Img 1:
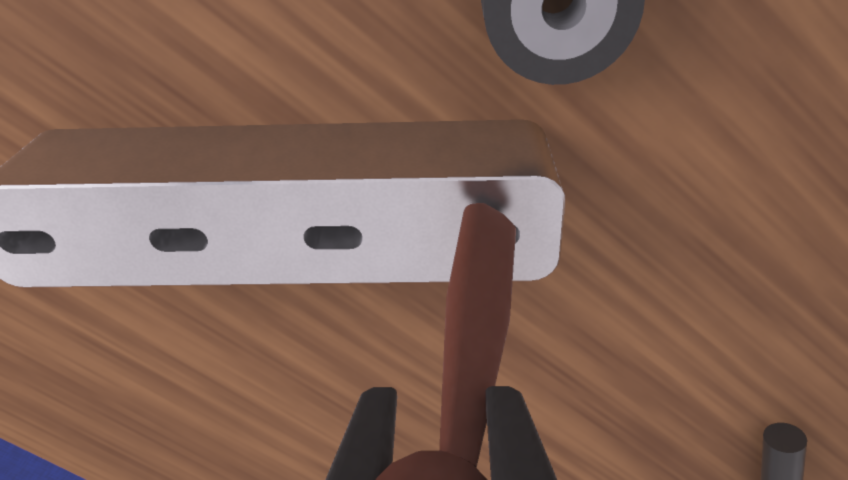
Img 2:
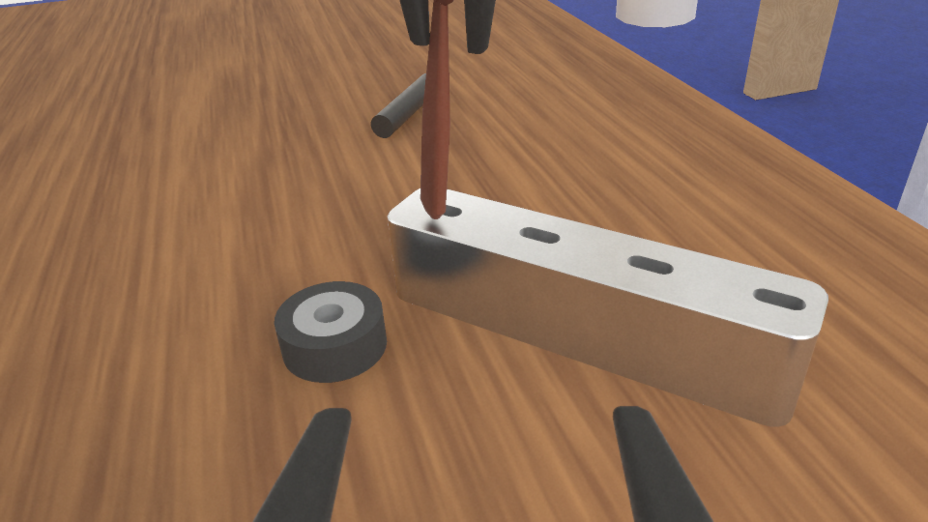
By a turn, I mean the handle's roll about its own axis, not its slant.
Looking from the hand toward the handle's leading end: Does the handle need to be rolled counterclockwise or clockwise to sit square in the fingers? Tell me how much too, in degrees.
Counterclockwise, 31°
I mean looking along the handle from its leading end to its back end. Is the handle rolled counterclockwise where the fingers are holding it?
Yes
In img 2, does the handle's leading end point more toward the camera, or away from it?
Away
